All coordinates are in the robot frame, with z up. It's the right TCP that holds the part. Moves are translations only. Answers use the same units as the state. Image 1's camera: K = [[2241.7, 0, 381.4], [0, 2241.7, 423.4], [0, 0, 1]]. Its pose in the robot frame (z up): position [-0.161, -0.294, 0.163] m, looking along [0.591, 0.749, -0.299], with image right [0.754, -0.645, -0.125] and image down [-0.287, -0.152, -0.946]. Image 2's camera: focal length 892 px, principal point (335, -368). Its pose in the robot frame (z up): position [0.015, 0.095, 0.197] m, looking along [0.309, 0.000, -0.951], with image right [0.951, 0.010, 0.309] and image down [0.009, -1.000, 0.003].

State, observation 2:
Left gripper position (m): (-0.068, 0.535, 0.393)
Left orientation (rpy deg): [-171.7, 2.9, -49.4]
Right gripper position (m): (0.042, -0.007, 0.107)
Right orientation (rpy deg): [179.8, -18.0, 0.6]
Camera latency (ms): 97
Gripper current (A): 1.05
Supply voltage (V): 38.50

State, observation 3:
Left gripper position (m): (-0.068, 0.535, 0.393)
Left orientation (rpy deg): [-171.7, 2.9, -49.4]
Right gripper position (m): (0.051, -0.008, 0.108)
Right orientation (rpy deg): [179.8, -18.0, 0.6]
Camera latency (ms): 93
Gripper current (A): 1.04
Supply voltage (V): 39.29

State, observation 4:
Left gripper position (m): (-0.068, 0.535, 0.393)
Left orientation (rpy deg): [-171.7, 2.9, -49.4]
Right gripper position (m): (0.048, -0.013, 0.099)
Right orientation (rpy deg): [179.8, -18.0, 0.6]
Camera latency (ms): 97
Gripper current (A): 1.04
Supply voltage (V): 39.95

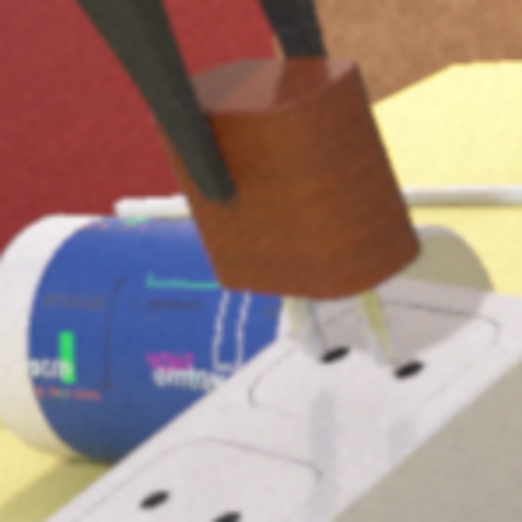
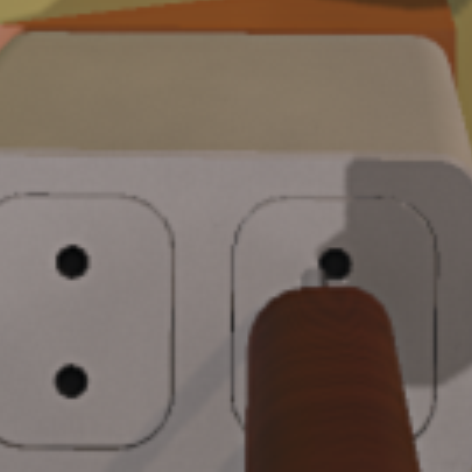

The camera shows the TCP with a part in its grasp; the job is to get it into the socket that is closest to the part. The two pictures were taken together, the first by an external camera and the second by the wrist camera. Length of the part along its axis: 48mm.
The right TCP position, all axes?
(0.048, -0.013, 0.099)

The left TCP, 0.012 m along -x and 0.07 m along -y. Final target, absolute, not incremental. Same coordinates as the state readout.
(-0.080, 0.465, 0.393)
